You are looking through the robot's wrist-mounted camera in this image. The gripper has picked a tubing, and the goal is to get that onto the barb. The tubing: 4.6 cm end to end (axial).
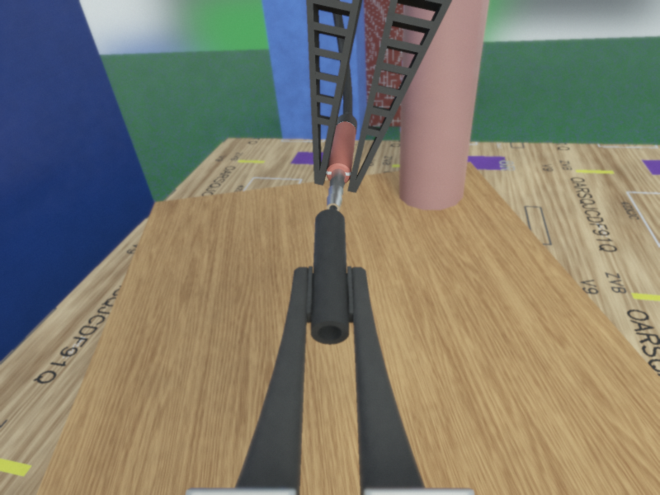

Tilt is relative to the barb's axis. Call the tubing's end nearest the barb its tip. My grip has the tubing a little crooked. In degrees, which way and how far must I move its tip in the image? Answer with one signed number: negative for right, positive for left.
-6°
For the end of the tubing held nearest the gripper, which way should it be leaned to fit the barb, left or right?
left
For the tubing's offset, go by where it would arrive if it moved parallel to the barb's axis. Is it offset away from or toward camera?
Toward
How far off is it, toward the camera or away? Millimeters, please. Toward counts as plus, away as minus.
+1.6 mm
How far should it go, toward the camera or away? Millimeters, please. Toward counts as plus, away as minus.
-1.6 mm
